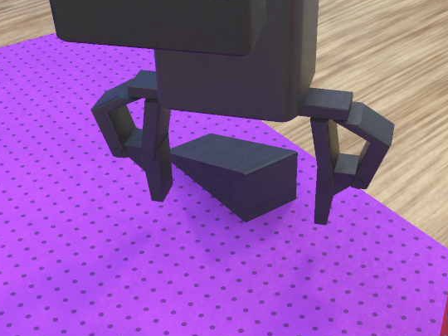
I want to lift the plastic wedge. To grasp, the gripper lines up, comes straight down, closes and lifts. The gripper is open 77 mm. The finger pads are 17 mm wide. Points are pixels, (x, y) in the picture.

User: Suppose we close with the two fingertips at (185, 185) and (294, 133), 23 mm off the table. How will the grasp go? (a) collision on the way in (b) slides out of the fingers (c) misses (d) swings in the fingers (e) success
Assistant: e
